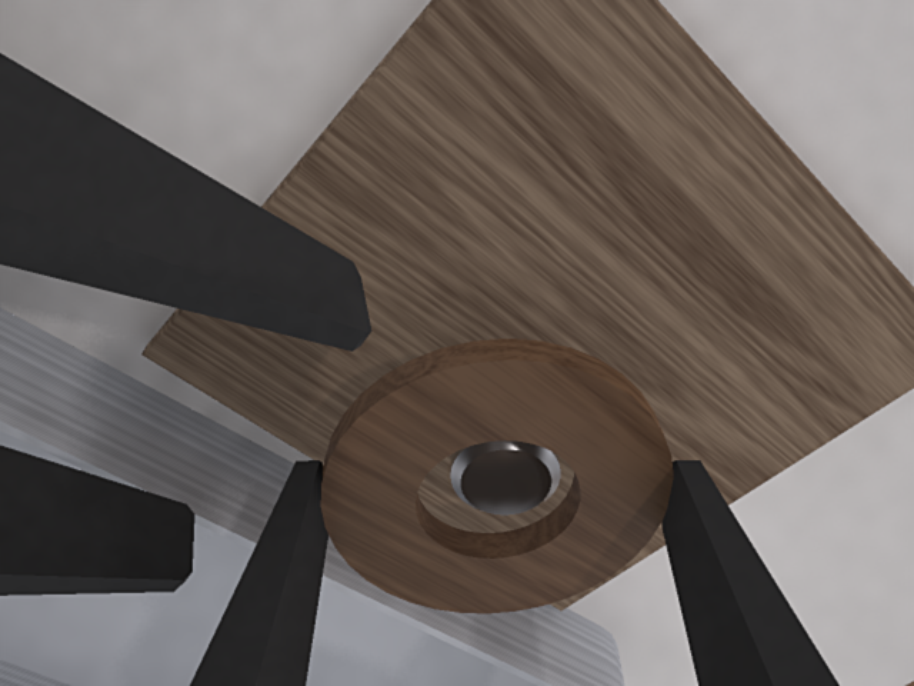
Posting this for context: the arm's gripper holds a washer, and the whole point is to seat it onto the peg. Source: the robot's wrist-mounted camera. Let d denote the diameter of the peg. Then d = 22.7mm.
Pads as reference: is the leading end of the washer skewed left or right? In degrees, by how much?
Left, 3.7 degrees
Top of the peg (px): (506, 483)
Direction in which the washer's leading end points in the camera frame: [-0.06, -0.56, 0.82]
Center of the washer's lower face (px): (494, 478)
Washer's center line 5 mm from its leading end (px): (497, 497)
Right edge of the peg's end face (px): (551, 481)
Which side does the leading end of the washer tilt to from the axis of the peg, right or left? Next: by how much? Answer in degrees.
Left, 3.7 degrees
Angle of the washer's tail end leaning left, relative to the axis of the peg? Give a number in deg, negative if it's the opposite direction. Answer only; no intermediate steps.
-3.7
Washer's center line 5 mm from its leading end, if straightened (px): (495, 497)
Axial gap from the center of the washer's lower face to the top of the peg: 10.0 mm
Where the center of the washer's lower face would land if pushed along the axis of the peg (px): (493, 441)
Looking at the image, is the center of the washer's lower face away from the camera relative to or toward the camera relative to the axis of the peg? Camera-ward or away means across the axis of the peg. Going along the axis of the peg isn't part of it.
Toward
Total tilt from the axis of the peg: 3.7 degrees
